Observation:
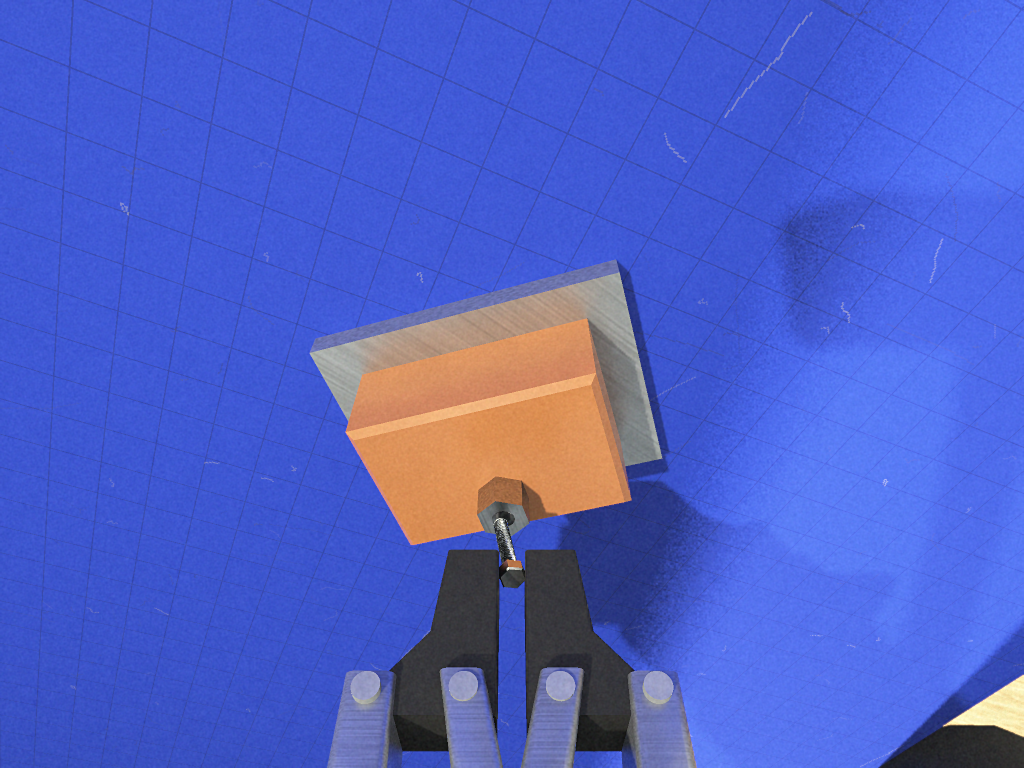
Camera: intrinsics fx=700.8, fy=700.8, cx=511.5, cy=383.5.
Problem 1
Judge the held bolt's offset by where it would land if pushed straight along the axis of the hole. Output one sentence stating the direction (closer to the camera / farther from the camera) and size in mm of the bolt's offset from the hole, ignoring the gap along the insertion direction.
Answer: The bolt is 0.8 mm farther from the camera.
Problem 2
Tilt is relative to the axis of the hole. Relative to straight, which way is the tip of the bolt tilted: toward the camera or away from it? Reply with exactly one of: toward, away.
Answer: away
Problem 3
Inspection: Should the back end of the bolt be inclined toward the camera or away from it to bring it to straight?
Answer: The back end should be inclined 14° away from the camera.
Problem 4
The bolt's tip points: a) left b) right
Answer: a
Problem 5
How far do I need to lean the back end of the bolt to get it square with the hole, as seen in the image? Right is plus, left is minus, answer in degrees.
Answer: -8°
